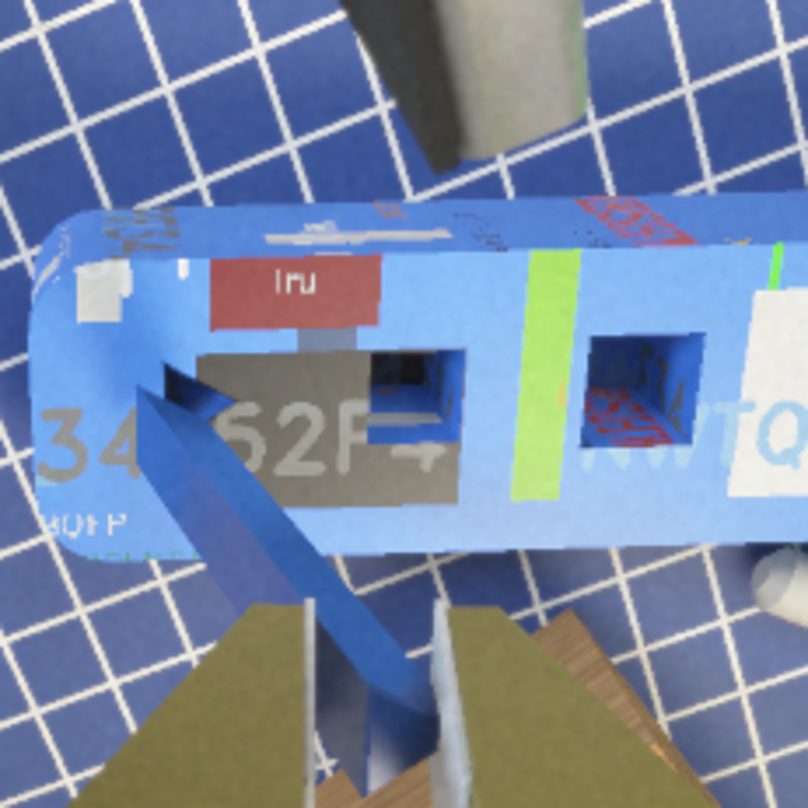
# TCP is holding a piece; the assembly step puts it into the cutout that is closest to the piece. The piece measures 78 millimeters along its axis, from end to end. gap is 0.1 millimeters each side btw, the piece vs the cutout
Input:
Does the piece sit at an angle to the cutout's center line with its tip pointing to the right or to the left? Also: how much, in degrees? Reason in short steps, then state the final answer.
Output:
Tip at (159, 422)
50 mm back along its center line: (289, 592)
If it were straight, that would be at (186, 610)
The difference has a component of 104.5 px to the right
At about 12.92 px/mm, that's 104.5 / 12.92 = 8.1 mm
Its back end leans asin(8.1 / 50) = 9° that way, so its tip points to the left
Answer: left, 9°

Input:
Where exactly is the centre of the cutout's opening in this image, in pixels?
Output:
(188, 404)

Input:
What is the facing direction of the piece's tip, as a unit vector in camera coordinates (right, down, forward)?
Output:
[-0.19, -0.44, 0.88]

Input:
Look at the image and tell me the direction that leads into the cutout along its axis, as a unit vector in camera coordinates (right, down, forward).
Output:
[-0.03, -0.47, 0.88]

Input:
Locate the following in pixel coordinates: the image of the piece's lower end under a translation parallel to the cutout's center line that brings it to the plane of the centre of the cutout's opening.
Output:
(156, 405)
